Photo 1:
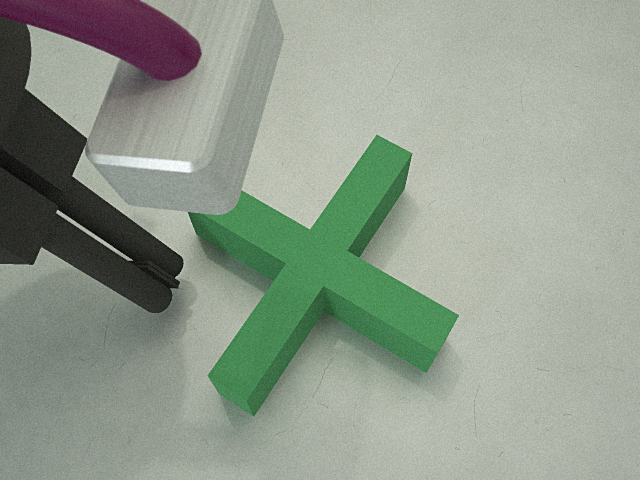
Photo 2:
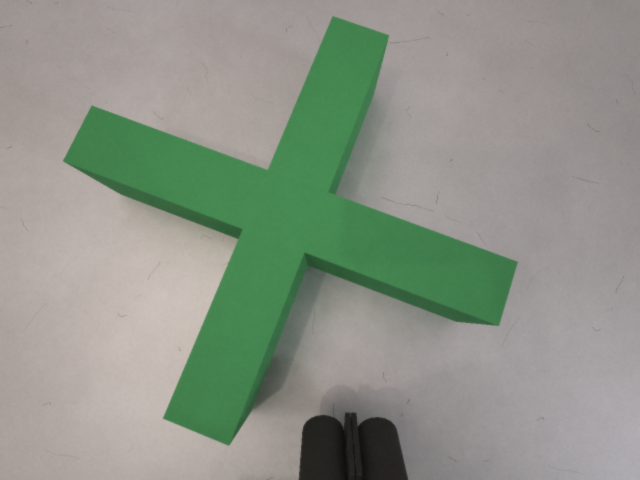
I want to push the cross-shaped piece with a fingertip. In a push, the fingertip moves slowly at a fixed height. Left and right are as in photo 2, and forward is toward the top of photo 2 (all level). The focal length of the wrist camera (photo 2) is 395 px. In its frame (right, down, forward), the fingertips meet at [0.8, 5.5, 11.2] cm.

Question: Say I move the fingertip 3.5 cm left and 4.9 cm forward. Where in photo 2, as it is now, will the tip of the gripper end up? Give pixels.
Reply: [232, 260]

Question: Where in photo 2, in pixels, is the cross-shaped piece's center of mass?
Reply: [289, 223]

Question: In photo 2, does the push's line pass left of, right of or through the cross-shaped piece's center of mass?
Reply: Left of it

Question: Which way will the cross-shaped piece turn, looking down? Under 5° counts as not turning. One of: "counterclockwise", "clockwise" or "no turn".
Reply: clockwise
